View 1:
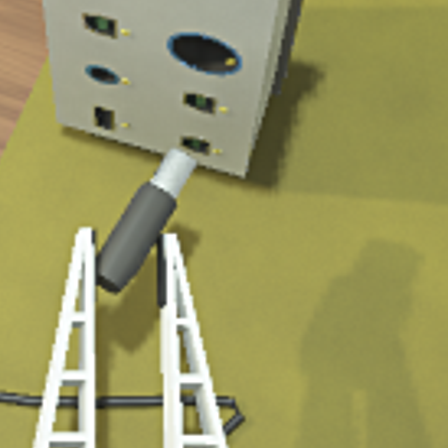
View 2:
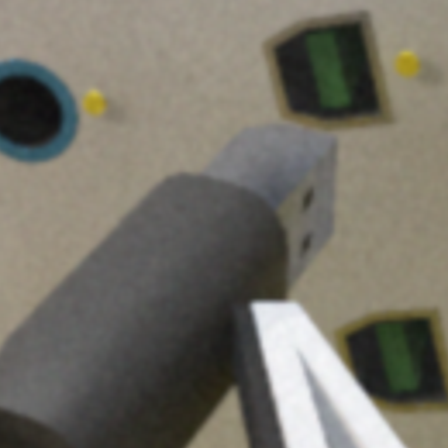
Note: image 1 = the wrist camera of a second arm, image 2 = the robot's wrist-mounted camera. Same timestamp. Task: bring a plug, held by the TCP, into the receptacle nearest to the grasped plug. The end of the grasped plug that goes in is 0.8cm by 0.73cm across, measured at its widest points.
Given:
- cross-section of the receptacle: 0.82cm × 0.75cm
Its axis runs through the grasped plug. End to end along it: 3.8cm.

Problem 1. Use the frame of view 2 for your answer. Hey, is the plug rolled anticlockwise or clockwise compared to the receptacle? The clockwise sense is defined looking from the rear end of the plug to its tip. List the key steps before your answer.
Across its tip, its midline runs from (242, 160) to (337, 184)
Matched to the receptacle, that would run from (244, 172) to (335, 172)
So it's rolled about 16° clockwise
So: Clockwise

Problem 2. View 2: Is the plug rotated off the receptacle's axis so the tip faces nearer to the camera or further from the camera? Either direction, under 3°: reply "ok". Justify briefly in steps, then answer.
Tip at (289, 172)
30 mm back along its center line: (92, 401)
If it were straight, that would be at (188, 406)
The difference has a component of 44.0 px further from the camera
At about 13.88 px/mm, that's 44.0 / 13.88 = 3.2 mm
Its rear end leans asin(3.2 / 30) = 6° that way, so its tip points nearer to the camera
So: Nearer

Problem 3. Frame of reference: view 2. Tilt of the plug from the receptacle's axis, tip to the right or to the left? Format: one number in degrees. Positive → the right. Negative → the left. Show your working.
Tip at (289, 172)
30 mm back along its center line: (92, 401)
If it were straight, that would be at (188, 406)
The difference has a component of 91.1 px to the left
At about 17.38 px/mm, that's 91.1 / 17.38 = 5.2 mm
Its rear end leans asin(5.2 / 30) = 10° that way, so its tip points to the right
So: +10

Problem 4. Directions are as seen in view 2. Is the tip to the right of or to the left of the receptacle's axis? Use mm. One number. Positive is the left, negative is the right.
-0.4
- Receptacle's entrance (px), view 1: (199, 102)
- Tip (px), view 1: (181, 157)
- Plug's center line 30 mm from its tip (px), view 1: (122, 255)
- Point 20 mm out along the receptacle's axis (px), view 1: (176, 170)
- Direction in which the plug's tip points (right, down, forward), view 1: [0.48, -0.74, 0.47]
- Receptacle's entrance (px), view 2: (325, 74)
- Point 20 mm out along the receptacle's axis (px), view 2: (275, 188)
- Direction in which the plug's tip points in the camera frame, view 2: [0.50, -0.36, 0.79]
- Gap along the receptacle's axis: 16.0 mm
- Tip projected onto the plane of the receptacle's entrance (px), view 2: (328, 82)
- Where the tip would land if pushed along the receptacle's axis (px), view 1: (199, 104)
